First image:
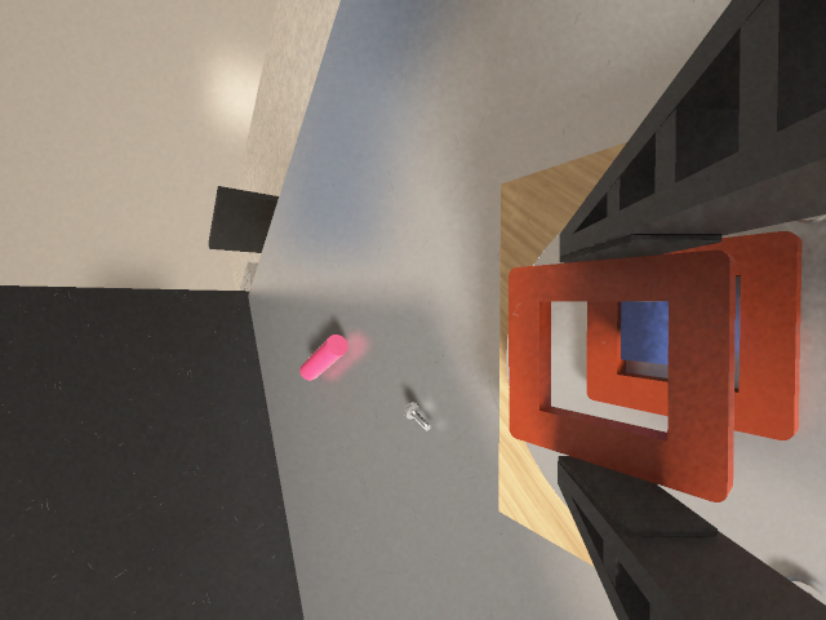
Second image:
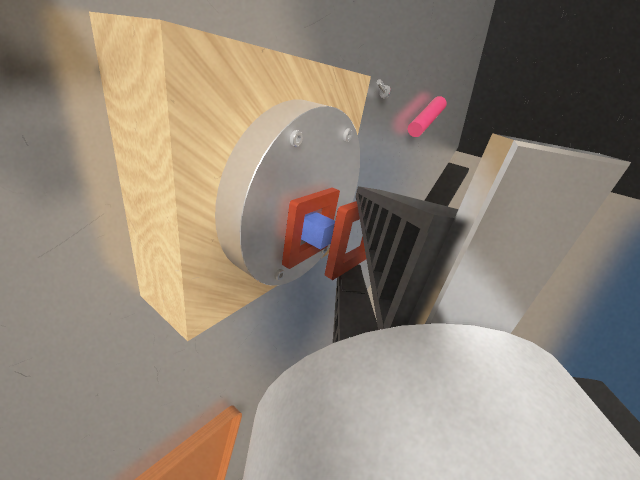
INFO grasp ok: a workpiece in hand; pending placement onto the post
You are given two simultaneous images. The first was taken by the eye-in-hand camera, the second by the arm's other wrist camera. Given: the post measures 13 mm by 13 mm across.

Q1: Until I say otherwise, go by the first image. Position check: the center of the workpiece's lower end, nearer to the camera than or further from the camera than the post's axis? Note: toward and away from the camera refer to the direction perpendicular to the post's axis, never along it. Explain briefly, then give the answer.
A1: The first image: leading end at x=606, y=360, post at x=653, y=332
The second image: leading end at x=352, y=233, post at x=329, y=235
Let g be the gap along the axis, d the offset away from the first image's camera, and s the offset downward in the first image
s ≈ 4.2 mm
In the first image it looks 8.8 mm out along the axis: 0.35 g + 0.93 d - 0.06 s = 8.8
In the second image it looks 10.8 mm out along the axis: 0.9 g + 0.3 d - 0.3 s = 10.8
Solving: g = 11.6 mm, d = 5.4 mm
Final answer: Further

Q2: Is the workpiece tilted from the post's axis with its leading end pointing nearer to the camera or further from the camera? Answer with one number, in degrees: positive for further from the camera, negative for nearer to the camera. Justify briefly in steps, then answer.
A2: Leading end at x=606, y=360
10 mm back along its center line: x=583, y=366
If it were straight, that would be at x=579, y=364
The difference has a component of 3.4 px nearer to the camera
At about 5.09 px/mm, that's 3.4 / 5.09 = 0.7 mm
Its back end leans asin(0.7 / 10) = 4° that way, so its leading end points further from the camera
Final answer: 4

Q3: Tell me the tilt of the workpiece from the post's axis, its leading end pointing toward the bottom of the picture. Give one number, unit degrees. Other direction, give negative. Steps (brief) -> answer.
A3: Leading end at x=606, y=360
10 mm back along its center line: x=583, y=366
If it were straight, that would be at x=579, y=364
The difference has a component of 1.8 px toward the bottom of the picture
At about 5.53 px/mm, that's 1.8 / 5.53 = 0.3 mm
Its back end leans asin(0.3 / 10) = 2° that way, so its leading end points toward the top of the picture
Final answer: -2

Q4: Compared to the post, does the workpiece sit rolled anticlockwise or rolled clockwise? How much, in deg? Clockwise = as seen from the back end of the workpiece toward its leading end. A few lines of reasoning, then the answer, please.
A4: Across its leading end, its midline runs from x=606, y=456 to x=606, y=262
Matched to the post, that would run from x=606, y=456 to x=606, y=262
So it's rolled about 0°
Final answer: 0 deg

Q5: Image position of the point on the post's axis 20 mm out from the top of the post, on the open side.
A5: x=606, y=337

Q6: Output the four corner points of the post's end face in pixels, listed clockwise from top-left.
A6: x=621, y=301, x=690, y=301, x=689, y=367, x=620, y=359

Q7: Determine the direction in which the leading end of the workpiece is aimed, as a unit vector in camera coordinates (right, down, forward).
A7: [0.76, -0.02, 0.65]

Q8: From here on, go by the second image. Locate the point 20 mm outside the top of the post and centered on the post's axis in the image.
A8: x=360, y=251

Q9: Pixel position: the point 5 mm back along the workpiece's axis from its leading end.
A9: x=360, y=237

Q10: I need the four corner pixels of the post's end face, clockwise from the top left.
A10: x=324, y=228, x=337, y=222, x=333, y=241, x=320, y=249

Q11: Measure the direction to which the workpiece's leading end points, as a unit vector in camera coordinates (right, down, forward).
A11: [-0.75, -0.42, 0.51]

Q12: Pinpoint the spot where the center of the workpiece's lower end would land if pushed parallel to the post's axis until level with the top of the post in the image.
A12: x=335, y=225

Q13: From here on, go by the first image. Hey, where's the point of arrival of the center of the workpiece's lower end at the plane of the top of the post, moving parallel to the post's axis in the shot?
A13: x=632, y=355
